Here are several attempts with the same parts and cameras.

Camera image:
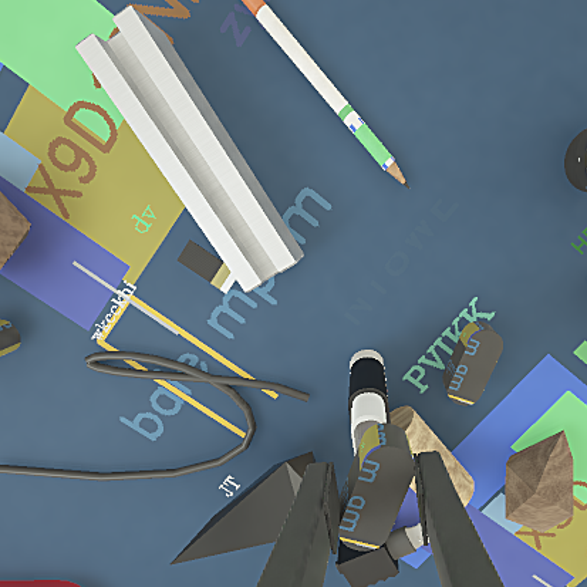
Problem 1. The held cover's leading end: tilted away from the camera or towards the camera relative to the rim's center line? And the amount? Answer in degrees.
Away, 1°
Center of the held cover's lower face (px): [373, 472]
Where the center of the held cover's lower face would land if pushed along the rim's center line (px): [372, 457]

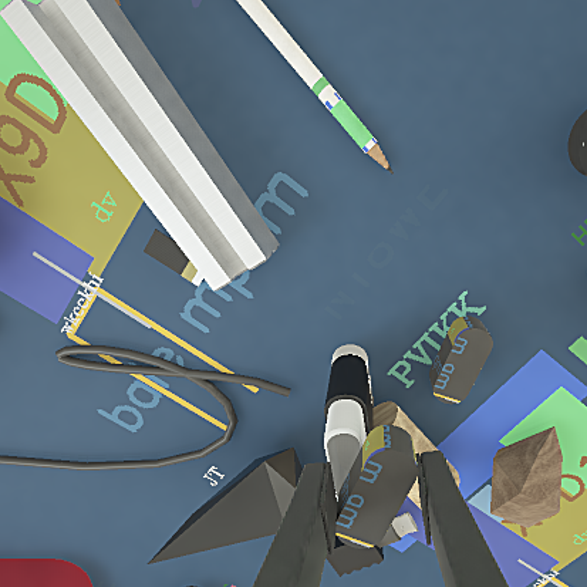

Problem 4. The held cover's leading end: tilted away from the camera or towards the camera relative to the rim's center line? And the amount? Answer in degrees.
Away, 5°
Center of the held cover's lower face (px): [375, 471]
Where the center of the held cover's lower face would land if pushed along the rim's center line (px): [374, 467]

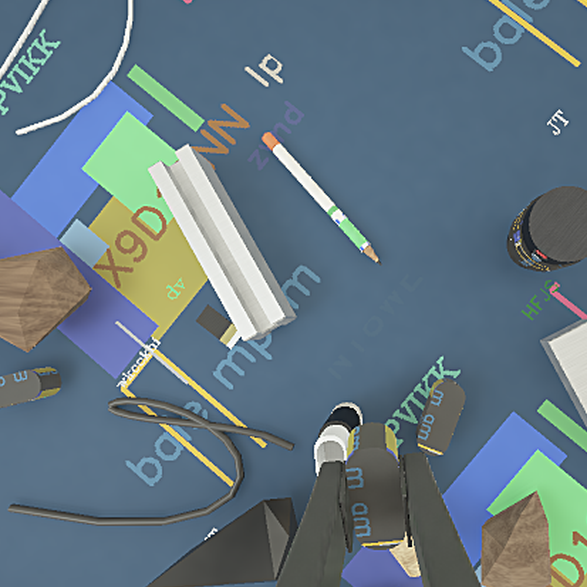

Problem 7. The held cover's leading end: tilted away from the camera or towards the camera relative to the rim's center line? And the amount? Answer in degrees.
Towards, 16°
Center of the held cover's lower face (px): [376, 471]
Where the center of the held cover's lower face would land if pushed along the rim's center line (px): [378, 449]

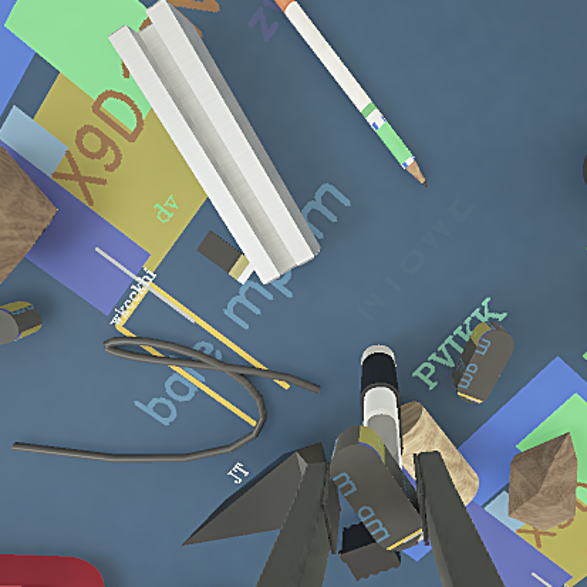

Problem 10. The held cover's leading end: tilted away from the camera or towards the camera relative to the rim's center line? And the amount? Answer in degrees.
Away, 9°
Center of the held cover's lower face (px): [376, 474]
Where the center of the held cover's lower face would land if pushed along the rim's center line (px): [376, 452]

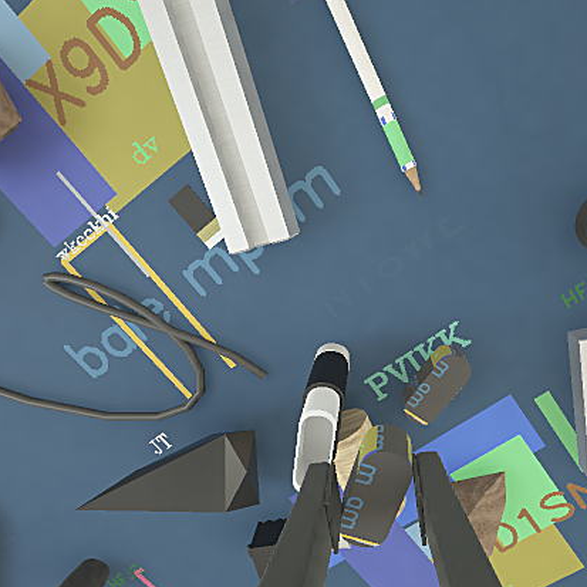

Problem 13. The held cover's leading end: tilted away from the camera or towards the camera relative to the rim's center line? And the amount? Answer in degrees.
Towards, 3°
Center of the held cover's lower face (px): [376, 470]
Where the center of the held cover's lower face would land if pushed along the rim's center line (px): [375, 461]

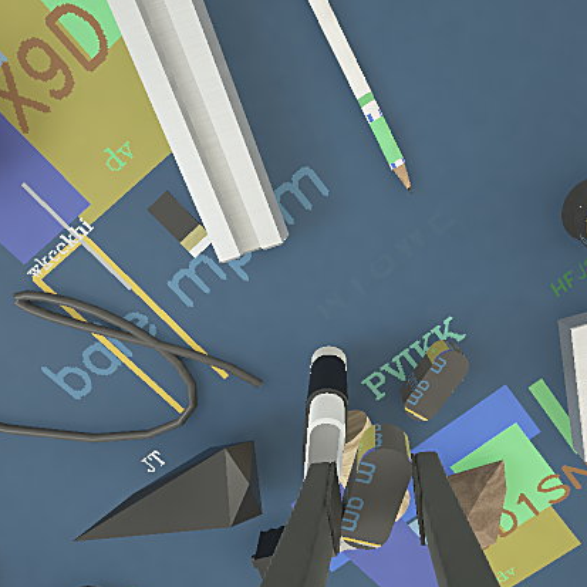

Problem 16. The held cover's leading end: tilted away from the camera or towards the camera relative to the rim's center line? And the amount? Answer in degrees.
Away, 1°
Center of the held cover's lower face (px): [374, 471]
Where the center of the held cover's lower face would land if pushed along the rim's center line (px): [373, 464]

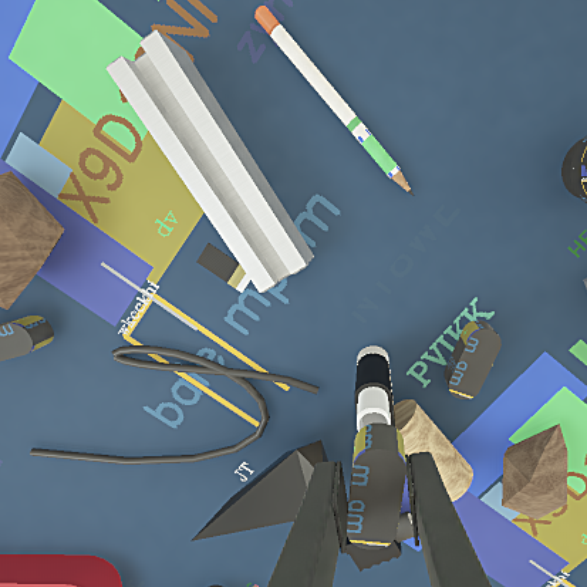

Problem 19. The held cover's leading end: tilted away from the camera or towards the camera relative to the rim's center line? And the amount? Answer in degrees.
Towards, 1°
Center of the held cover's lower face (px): [375, 471]
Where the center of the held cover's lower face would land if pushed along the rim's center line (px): [375, 435]

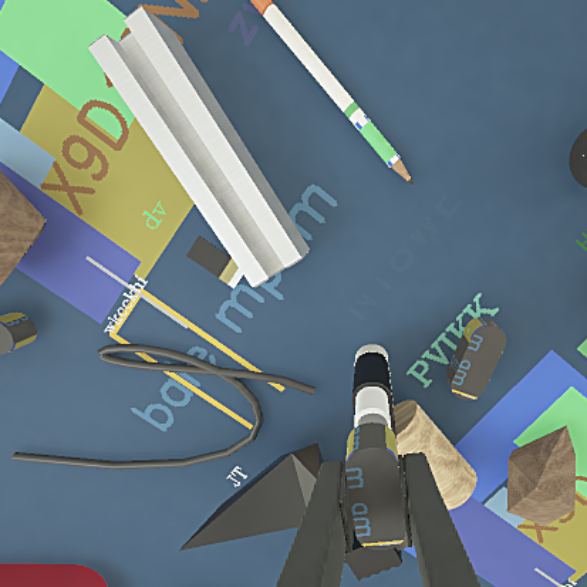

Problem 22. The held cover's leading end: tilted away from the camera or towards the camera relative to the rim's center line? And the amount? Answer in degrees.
0°
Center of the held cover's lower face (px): [376, 471]
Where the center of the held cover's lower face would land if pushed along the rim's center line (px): [375, 449]
